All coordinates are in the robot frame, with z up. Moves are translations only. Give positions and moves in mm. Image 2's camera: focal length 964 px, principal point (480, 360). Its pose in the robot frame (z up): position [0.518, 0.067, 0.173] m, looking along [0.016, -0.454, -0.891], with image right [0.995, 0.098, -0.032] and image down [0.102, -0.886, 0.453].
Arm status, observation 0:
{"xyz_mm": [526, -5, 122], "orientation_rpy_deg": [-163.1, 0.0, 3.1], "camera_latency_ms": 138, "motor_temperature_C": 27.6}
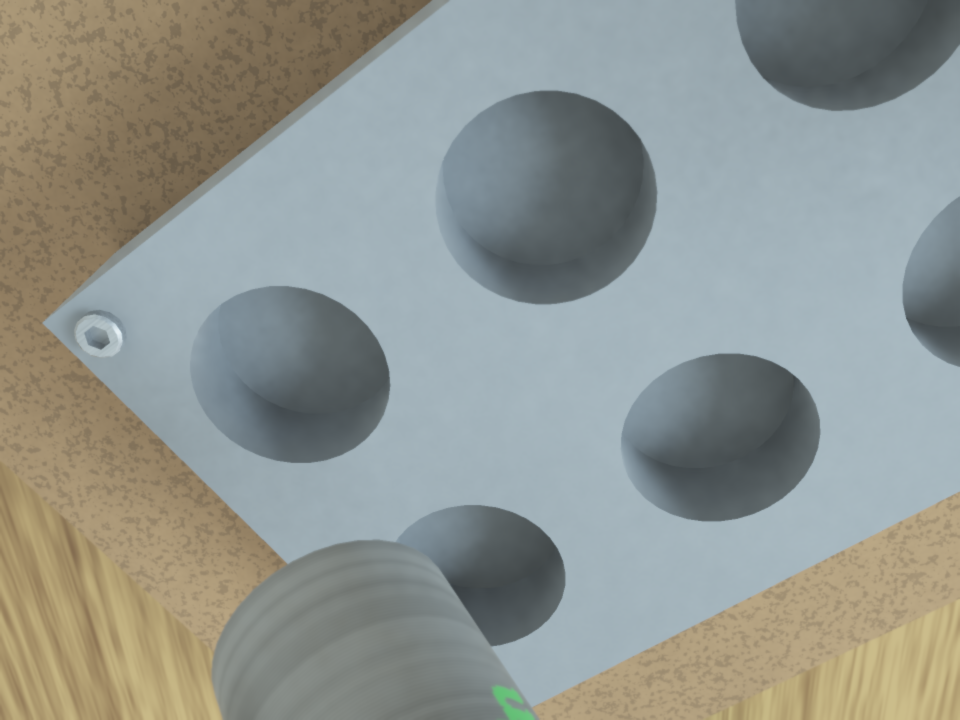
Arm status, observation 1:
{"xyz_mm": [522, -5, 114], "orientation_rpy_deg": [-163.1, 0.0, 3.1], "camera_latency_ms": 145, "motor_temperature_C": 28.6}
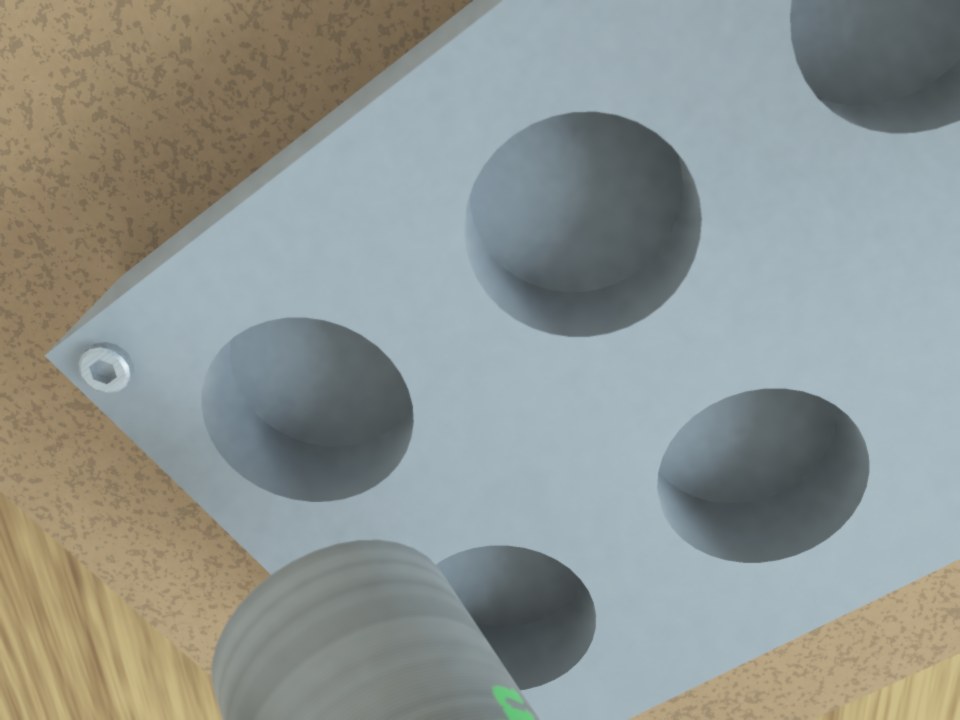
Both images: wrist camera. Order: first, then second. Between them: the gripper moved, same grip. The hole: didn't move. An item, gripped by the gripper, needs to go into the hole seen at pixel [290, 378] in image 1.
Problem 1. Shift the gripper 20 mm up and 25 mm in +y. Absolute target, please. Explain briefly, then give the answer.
Now at [522, -5, 114]
Move by [0, 25, 20]
x: 522 + 0 = 522
y: -5 + 25 = 20
z: 114 + 20 = 134
=> [522, 20, 134]
